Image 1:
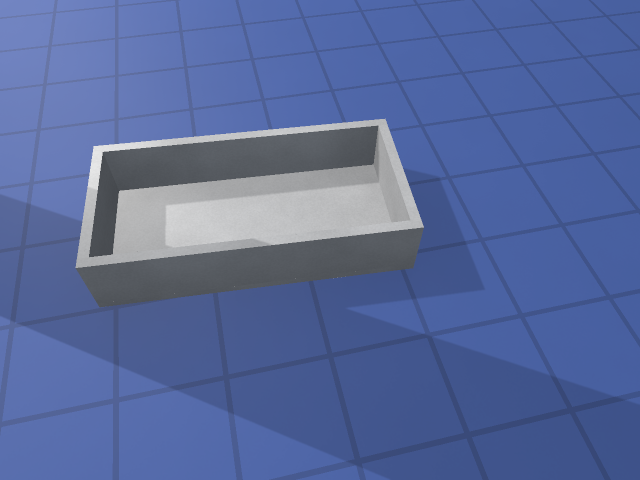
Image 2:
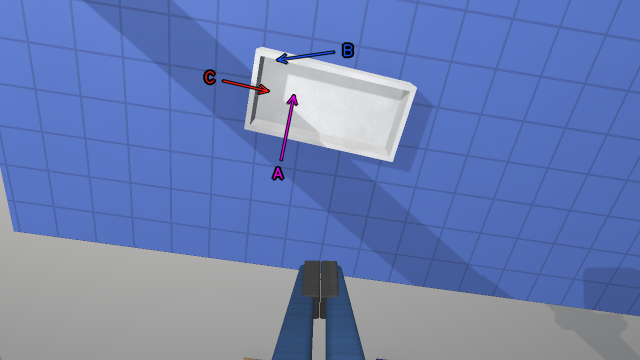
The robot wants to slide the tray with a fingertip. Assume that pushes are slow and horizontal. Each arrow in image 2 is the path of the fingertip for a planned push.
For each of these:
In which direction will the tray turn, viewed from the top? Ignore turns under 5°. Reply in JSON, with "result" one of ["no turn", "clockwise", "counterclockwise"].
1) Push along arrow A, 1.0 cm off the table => {"result": "clockwise"}
